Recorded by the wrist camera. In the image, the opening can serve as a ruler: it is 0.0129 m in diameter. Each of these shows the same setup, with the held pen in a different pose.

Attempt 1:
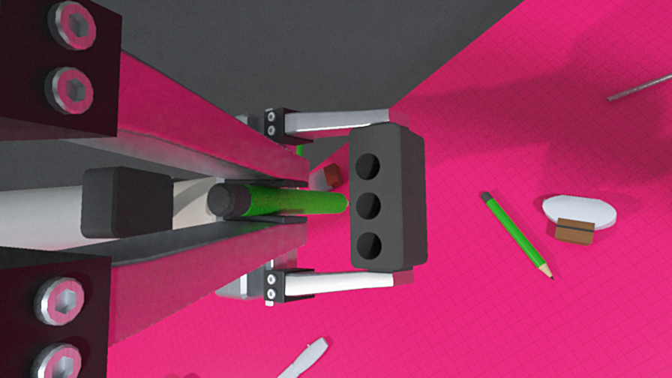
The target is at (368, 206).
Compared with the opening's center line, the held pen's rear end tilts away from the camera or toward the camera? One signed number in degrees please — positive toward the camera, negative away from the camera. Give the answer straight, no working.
+7
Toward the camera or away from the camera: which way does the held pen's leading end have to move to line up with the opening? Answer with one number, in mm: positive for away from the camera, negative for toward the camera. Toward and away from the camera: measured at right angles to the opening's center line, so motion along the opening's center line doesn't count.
+3.4
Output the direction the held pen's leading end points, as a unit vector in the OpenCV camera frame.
[0.37, 0.04, 0.93]
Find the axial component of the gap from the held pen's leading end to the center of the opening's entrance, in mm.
25.8 mm

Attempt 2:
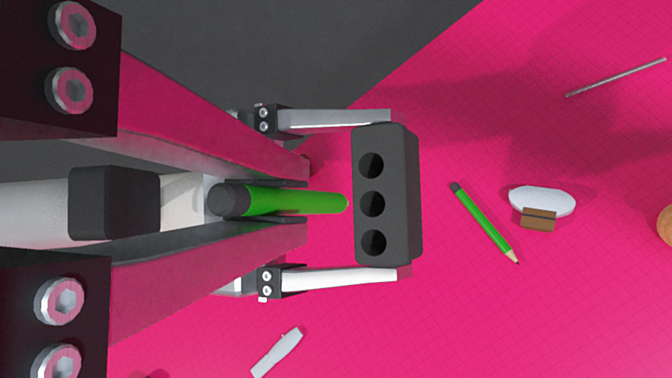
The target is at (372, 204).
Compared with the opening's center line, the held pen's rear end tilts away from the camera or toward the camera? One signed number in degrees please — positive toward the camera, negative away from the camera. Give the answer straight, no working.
0
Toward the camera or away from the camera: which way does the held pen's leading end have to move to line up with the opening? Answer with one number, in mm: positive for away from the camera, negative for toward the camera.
0.0
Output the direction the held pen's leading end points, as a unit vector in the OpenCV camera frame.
[0.37, 0.04, 0.93]
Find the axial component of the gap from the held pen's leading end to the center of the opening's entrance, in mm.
32.1 mm

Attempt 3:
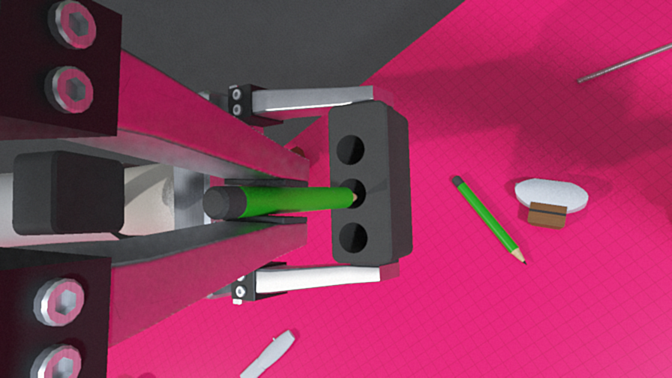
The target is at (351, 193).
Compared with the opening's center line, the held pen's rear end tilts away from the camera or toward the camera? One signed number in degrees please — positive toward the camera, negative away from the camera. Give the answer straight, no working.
-2
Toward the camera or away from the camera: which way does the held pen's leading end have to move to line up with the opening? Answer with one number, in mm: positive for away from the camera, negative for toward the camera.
+3.5
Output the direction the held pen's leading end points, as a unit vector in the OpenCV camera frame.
[0.42, 0.00, 0.91]
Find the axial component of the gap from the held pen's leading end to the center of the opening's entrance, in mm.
2.9 mm

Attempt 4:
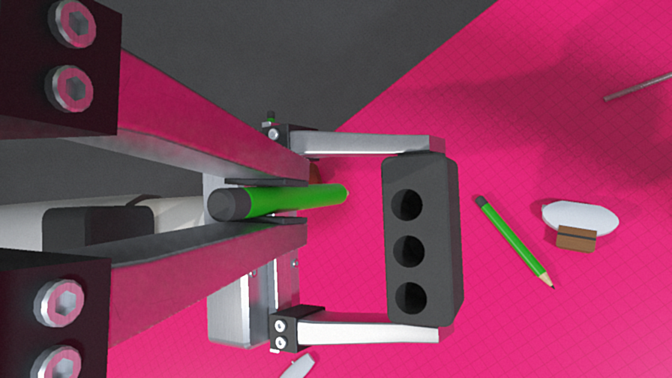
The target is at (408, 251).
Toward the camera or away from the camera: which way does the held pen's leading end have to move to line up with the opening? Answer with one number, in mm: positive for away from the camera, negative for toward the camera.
-19.3
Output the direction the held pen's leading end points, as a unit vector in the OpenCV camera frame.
[0.37, -0.03, 0.93]
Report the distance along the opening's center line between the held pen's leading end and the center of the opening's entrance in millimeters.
Unclear when looking along the axis: probably 0 to 13 mm. A side view would help.

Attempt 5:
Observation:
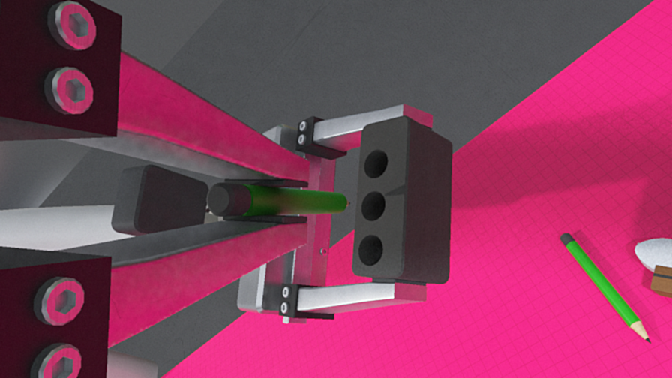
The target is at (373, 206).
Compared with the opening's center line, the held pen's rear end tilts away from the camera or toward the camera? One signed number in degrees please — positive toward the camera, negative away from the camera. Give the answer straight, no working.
+24
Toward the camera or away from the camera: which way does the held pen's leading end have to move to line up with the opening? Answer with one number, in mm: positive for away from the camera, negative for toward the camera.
-4.7
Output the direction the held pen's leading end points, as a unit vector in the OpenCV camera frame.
[0.37, 0.04, 0.93]
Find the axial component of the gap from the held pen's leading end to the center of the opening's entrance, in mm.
9.5 mm

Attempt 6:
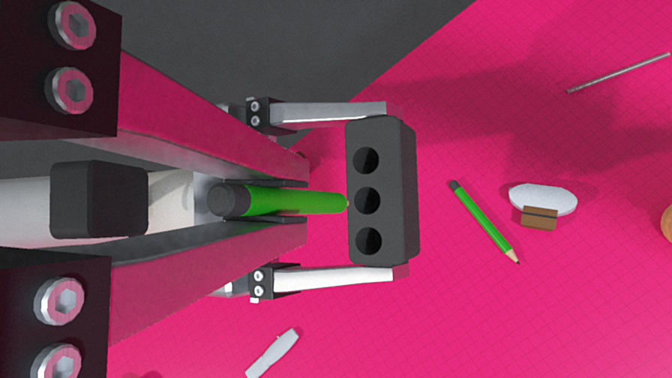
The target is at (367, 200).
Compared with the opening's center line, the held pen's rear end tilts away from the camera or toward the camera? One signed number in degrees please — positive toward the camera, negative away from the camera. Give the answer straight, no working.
0
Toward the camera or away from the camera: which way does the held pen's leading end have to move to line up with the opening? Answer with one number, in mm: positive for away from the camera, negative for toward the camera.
-0.5
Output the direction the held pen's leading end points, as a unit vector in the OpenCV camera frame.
[0.37, 0.04, 0.93]
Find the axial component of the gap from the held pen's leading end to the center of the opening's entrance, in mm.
22.4 mm

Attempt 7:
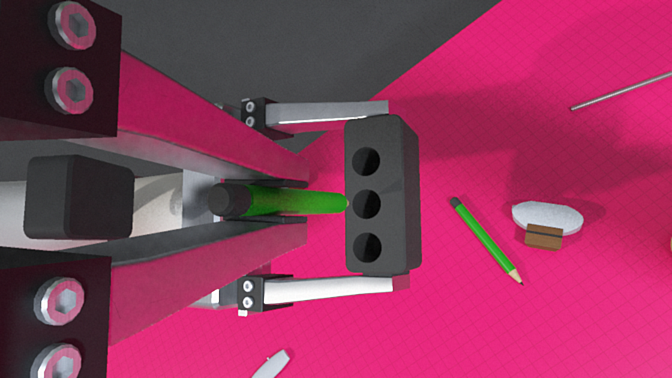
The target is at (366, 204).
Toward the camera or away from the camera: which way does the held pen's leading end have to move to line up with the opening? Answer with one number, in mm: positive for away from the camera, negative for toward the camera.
-4.5
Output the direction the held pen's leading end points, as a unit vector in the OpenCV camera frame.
[0.37, 0.04, 0.93]
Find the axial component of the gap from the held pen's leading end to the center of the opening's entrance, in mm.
8.8 mm

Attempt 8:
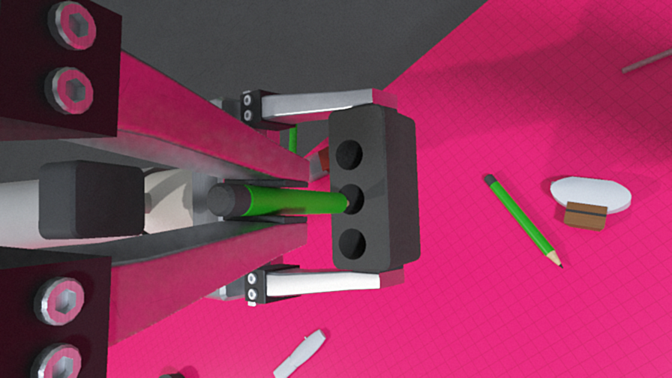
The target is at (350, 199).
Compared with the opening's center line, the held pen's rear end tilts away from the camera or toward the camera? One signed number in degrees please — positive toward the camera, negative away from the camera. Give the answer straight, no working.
+8
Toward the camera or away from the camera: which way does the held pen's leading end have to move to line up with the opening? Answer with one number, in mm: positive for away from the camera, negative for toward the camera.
-0.4
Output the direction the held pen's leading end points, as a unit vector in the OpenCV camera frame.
[0.37, 0.04, 0.93]
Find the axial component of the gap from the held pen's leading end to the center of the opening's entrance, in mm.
0.5 mm
